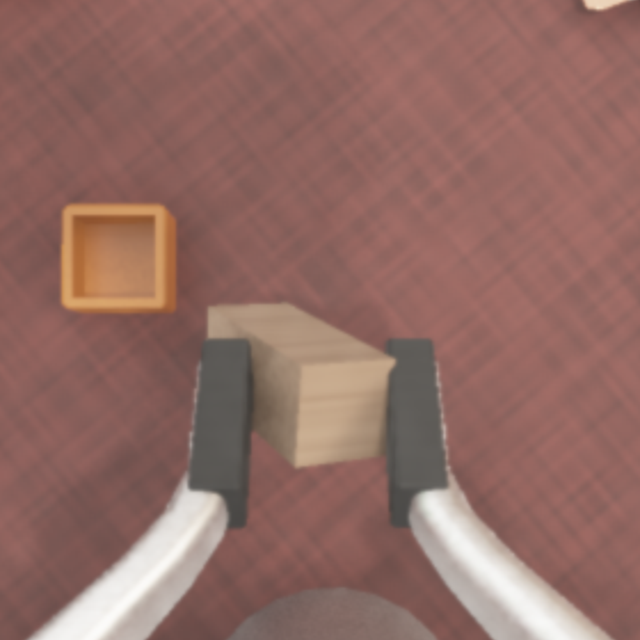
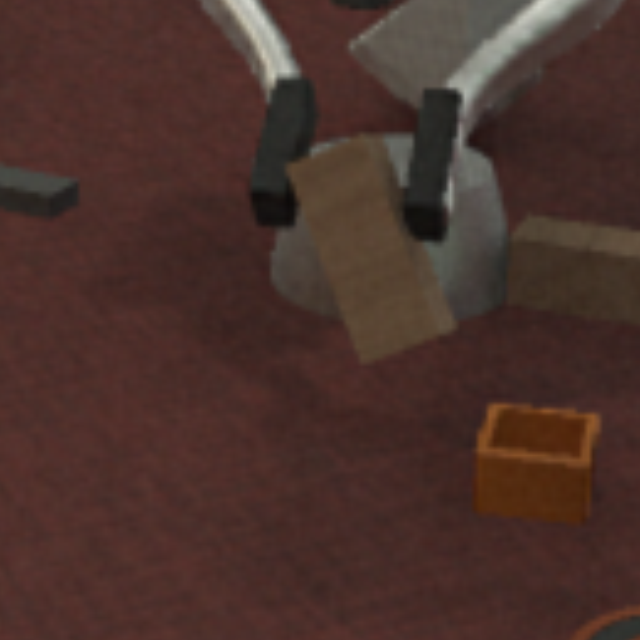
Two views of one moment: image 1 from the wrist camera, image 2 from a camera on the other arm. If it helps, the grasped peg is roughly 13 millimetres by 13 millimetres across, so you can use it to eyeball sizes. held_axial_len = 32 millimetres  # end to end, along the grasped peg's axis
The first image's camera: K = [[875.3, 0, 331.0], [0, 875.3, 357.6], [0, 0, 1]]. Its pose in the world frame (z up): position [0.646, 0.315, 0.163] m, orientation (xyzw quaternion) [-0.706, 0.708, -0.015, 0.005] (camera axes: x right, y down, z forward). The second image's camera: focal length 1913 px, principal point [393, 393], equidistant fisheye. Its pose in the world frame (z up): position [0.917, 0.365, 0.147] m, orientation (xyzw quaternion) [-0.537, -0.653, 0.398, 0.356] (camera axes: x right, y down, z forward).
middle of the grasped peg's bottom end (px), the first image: [246, 345]
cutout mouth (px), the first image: [113, 256]
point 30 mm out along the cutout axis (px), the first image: [58, 222]
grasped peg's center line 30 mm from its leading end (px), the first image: [337, 406]
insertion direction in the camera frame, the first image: [-0.02, 0.03, 1.00]
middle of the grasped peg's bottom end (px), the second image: [410, 346]
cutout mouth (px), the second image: [538, 432]
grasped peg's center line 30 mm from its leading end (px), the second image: [339, 164]
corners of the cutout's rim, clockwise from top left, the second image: [499, 407], [588, 417], [580, 457], [487, 447]
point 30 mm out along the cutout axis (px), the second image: [553, 240]
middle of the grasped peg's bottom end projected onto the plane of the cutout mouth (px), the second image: [408, 375]
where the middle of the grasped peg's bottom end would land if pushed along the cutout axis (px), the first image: [249, 346]
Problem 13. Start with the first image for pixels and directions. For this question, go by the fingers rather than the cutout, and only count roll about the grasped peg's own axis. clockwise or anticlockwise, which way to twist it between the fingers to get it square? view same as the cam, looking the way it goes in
anticlockwise
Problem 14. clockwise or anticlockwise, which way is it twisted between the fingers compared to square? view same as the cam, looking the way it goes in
clockwise
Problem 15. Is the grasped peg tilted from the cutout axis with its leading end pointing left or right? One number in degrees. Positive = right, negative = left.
-27
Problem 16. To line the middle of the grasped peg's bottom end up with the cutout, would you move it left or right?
left
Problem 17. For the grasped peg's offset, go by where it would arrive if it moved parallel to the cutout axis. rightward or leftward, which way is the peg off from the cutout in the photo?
rightward
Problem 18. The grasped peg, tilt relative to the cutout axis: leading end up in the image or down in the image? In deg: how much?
up, 17°
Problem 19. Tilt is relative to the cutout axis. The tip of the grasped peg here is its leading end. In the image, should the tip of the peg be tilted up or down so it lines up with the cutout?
down
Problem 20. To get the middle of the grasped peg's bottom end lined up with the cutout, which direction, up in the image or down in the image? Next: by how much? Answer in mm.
up, 14.5 mm
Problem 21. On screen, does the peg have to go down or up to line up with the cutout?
Up
